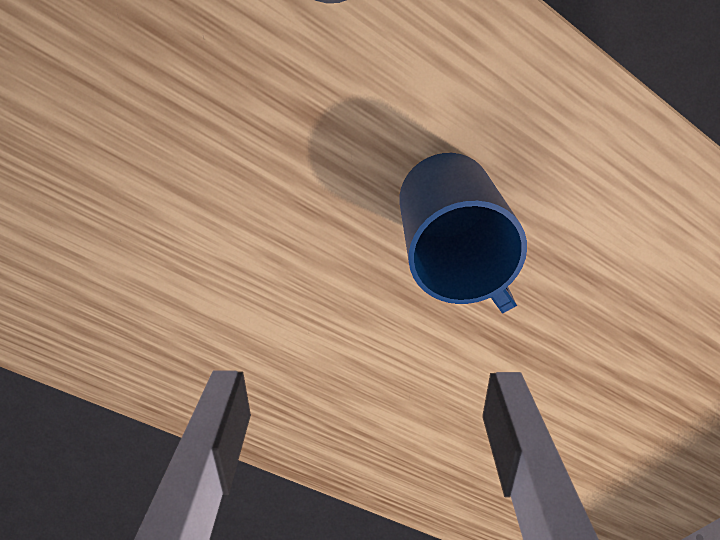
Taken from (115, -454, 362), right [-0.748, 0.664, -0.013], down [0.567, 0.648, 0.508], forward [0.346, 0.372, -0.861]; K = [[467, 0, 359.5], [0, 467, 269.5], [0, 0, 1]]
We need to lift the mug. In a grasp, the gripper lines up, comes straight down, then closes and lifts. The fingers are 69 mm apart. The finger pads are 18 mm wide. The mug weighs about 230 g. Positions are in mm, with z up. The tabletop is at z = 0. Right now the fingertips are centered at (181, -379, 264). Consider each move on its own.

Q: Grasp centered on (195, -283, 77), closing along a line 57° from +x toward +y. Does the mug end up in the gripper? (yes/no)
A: yes

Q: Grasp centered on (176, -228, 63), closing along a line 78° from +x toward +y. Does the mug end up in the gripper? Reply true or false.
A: false

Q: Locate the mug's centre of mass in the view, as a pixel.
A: (457, 225)

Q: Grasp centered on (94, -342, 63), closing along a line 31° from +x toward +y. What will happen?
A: A finger hits the mug on the way in.

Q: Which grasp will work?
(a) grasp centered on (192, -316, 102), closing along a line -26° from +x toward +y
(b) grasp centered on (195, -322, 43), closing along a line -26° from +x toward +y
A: (b)

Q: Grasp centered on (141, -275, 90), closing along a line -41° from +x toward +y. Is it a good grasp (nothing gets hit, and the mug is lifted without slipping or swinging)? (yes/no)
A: yes
